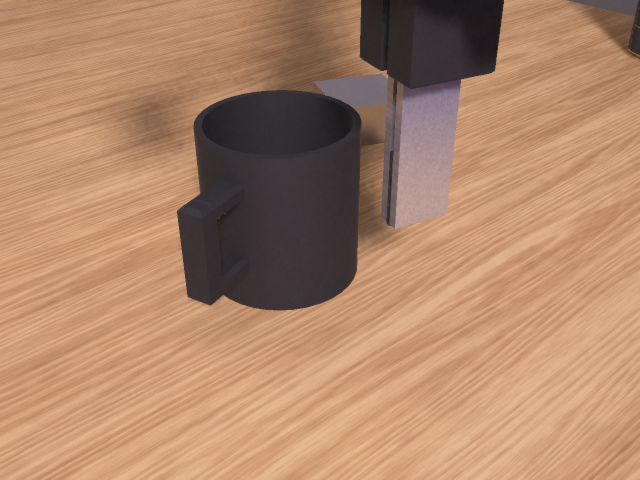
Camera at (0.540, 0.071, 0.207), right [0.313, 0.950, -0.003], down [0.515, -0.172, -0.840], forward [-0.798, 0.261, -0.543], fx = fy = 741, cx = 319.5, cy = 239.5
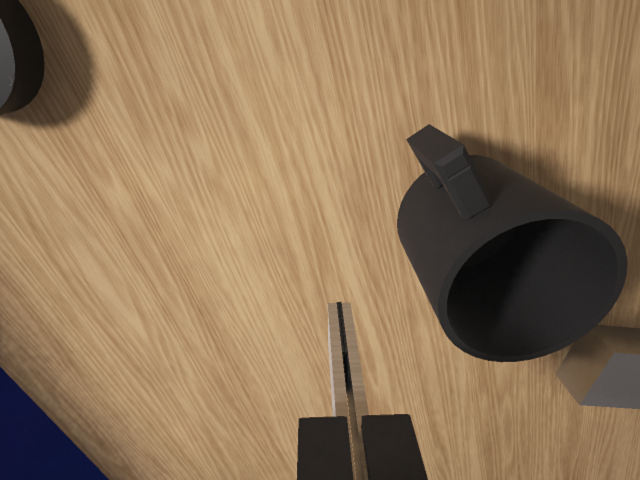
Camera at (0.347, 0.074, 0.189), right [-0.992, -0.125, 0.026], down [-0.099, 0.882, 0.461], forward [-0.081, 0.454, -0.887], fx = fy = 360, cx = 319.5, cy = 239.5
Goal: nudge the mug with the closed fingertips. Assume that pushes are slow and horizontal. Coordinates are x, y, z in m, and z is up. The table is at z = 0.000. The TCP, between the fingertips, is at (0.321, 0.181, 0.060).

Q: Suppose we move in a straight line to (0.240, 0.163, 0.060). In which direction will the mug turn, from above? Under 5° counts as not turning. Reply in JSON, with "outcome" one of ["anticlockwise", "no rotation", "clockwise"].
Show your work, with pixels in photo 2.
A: The push goes from (338, 321) to (522, 305).
In photo 2, it goes mostly right.
The center of mass is at (478, 234). Projected to the push's height, it's at (506, 264).
The push's line passes below the center of mass.
Pushing right, below the center of mass, turns it counterclockwise.
Answer: {"outcome": "anticlockwise"}

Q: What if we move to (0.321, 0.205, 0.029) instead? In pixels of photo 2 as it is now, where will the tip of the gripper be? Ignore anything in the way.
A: (328, 318)

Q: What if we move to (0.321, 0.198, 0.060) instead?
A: (333, 350)

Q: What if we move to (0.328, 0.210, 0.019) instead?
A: (314, 313)

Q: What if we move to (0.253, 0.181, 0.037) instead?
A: (461, 304)

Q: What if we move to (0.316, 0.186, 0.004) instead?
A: (339, 266)

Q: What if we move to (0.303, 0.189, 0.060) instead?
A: (372, 339)
